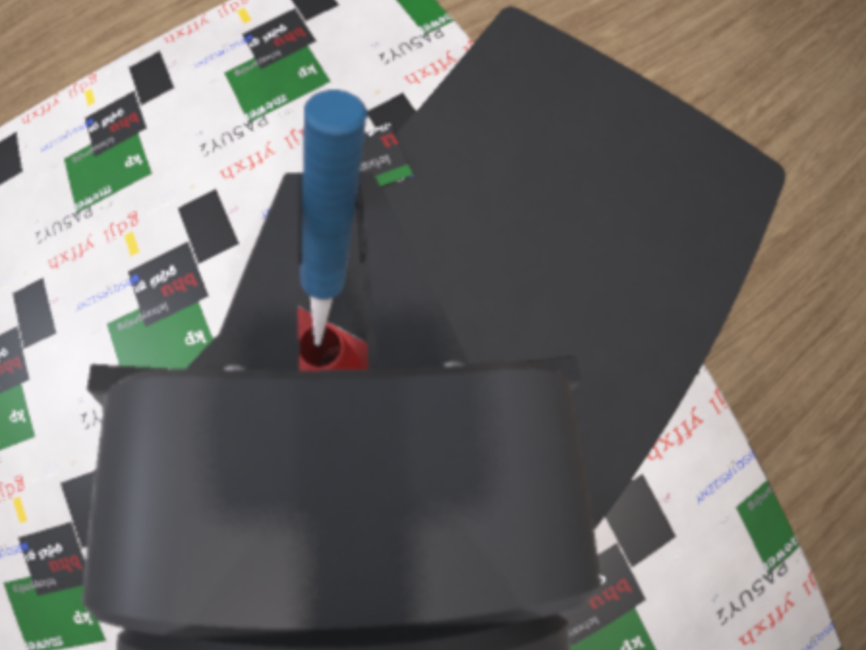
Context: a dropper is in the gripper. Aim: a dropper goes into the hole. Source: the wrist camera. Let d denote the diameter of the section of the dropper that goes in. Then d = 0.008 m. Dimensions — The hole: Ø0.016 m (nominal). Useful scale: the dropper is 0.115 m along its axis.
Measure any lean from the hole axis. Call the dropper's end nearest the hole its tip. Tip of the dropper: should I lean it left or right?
Right.
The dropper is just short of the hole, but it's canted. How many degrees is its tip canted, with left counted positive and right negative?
+12°
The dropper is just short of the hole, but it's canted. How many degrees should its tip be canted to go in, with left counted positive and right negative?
-12°
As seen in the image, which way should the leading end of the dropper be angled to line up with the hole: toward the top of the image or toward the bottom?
top
